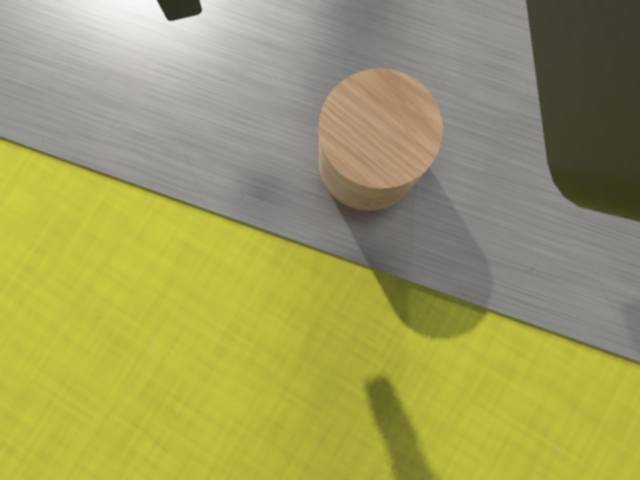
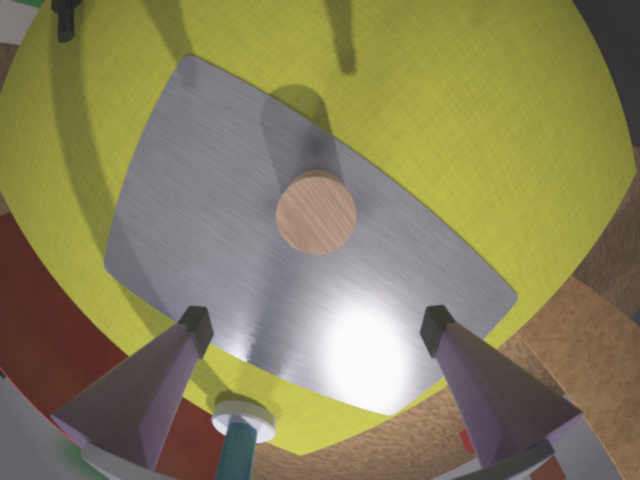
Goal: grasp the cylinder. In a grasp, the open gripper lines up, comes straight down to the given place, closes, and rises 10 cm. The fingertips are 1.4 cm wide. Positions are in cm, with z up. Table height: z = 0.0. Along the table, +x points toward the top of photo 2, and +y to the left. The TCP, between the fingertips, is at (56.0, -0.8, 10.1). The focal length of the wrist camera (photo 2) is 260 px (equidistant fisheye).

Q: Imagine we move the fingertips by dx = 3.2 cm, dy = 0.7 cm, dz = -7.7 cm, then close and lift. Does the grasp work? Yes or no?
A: Yes
